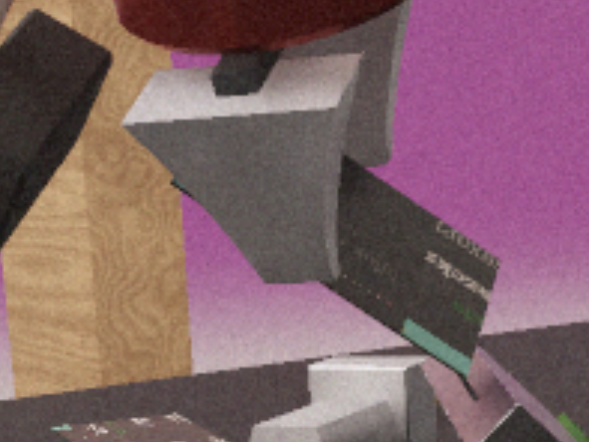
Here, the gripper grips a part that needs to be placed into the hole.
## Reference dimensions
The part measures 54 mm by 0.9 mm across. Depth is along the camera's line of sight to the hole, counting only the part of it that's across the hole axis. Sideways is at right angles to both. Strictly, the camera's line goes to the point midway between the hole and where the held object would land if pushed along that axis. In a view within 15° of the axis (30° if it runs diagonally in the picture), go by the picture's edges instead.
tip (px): (484, 318)
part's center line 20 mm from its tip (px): (419, 274)
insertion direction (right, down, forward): [0.74, 0.64, 0.19]
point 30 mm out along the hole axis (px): (377, 301)
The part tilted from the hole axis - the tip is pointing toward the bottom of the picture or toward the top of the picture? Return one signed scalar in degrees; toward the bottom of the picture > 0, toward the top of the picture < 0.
-9.1
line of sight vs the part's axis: 77.9°
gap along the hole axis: 4.9 mm
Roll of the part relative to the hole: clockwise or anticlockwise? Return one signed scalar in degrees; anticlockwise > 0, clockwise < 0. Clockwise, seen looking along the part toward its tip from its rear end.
-29.8
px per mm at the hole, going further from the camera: 0.7
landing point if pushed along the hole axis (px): (497, 331)
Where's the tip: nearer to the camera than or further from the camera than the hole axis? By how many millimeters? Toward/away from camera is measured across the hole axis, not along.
Hard to tell from this view: somewhere between 10.0 mm further and 27.0 mm further. A closer look or another angle would help.
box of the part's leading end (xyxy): [466, 263, 500, 376]
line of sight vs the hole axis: 79.8°
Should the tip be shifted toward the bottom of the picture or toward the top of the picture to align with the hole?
down
